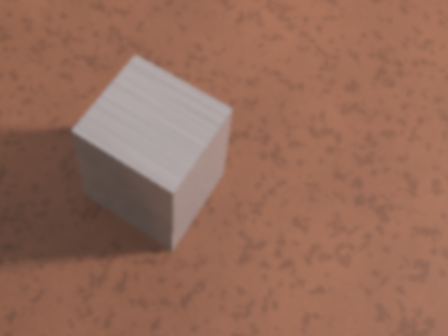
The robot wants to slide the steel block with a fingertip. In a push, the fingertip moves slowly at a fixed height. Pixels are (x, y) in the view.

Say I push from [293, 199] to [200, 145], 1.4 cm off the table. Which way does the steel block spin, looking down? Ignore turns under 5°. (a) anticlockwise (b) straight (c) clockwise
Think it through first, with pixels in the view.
In the view, it goes mostly left.
The center of mass is at [154, 154]. Projected to the push's height, it's at [154, 162].
The push's line passes above the center of mass.
Pushing left, above the center of mass, turns it counterclockwise.
Answer: a
